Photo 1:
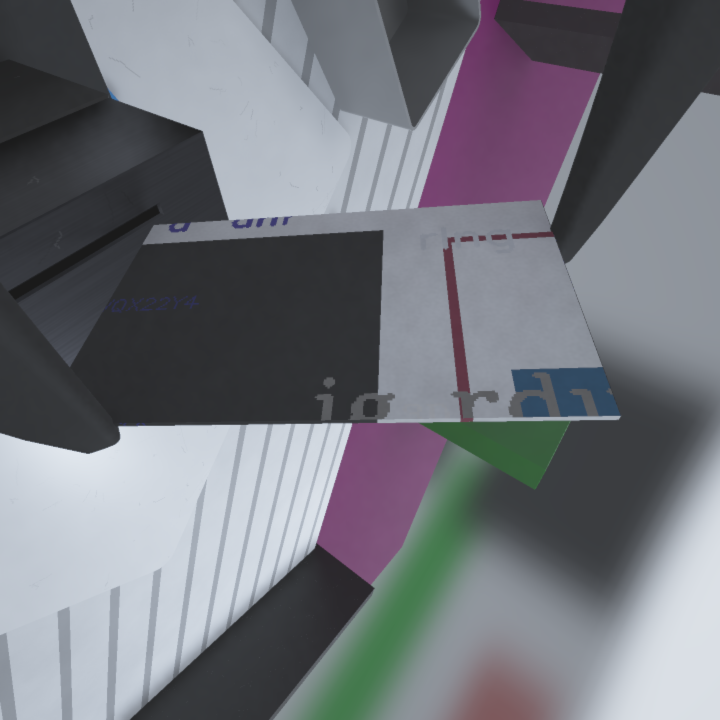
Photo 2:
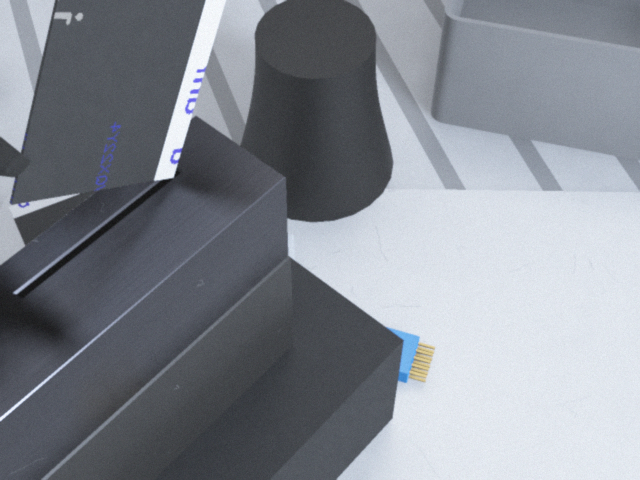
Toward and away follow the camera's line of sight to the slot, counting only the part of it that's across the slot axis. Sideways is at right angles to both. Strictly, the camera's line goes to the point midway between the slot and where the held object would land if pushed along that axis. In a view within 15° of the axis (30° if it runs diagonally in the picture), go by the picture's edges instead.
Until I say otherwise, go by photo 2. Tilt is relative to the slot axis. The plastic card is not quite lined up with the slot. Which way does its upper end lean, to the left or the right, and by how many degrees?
To the right, 27°
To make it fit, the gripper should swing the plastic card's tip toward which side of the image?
Right
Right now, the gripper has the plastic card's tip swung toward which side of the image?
Left
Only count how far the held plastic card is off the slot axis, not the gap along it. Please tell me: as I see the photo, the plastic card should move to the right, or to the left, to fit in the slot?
To the left
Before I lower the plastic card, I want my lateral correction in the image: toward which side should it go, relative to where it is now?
The left.
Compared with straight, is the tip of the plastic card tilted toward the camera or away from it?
The tip is tilted 21° toward the camera.
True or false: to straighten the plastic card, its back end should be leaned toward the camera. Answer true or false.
true
